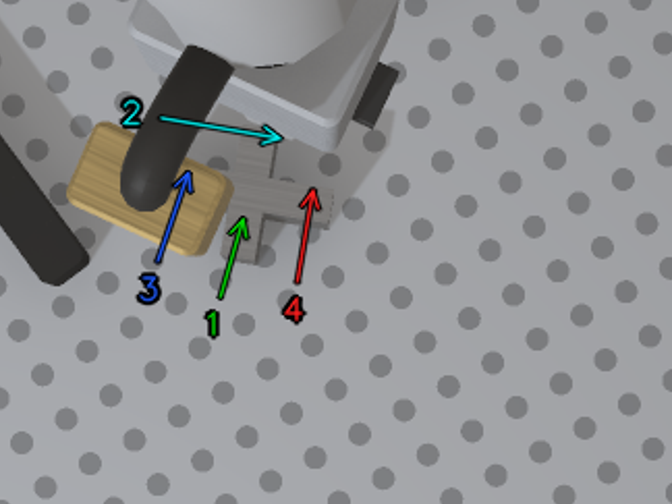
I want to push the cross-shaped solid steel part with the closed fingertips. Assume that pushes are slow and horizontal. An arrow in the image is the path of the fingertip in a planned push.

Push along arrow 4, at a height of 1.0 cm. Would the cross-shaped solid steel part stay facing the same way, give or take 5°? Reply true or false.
false
